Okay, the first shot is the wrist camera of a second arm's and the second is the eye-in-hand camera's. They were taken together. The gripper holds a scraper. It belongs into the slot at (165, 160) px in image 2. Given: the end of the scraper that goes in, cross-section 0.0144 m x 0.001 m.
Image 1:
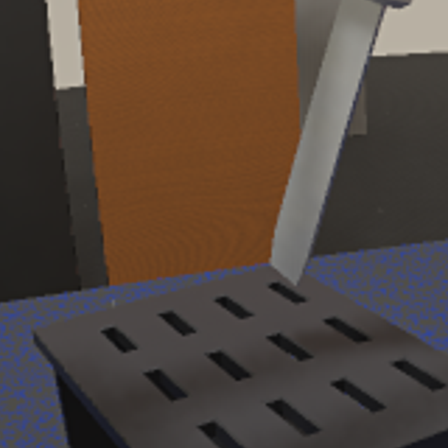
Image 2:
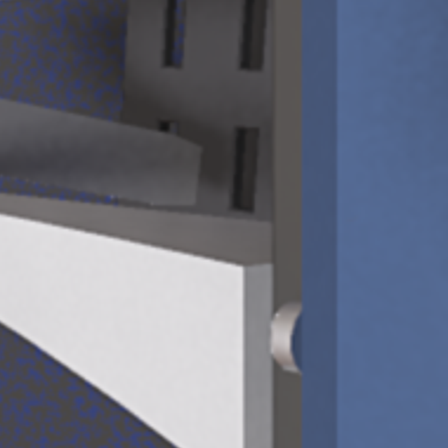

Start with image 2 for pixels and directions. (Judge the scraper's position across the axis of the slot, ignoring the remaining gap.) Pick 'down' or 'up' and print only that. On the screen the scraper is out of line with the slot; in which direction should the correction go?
up
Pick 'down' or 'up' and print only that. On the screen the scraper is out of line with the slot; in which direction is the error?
down
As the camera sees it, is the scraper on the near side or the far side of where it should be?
the near side
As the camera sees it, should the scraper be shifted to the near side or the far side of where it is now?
the far side
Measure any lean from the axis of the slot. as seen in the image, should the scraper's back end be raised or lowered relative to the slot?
it should be lowered.
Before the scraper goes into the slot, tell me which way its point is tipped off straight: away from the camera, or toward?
Toward
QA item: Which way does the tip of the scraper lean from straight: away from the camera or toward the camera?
The tip leans 13° toward the camera.
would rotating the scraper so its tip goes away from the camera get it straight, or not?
yes
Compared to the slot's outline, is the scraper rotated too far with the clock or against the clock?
against
